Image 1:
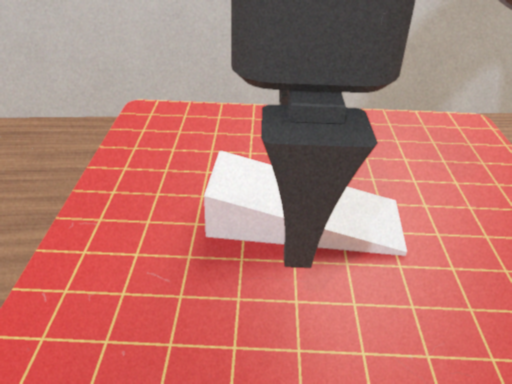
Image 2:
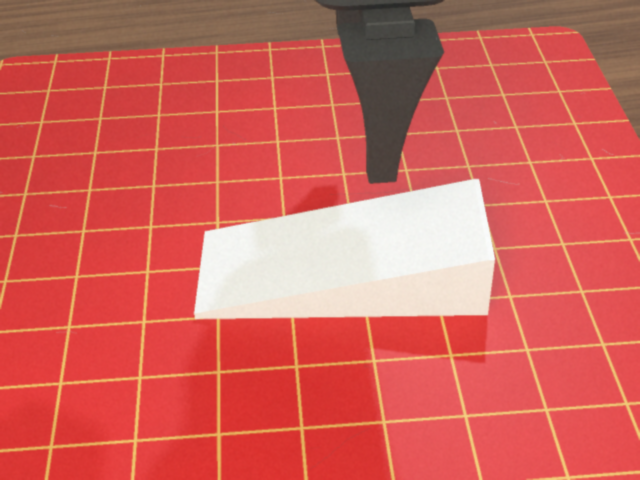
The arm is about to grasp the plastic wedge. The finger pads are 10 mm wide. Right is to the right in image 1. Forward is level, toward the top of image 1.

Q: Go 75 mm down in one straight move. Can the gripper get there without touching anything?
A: No
